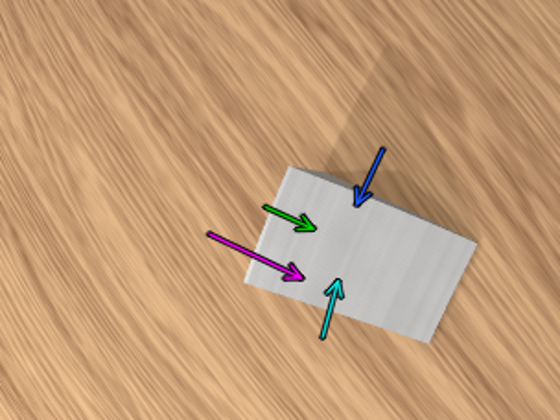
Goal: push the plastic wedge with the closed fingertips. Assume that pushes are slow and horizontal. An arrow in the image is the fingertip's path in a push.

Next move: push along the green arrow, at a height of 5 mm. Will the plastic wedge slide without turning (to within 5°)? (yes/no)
yes

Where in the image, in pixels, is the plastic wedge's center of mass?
[344, 247]

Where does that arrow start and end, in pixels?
From [265, 206] to [313, 228]
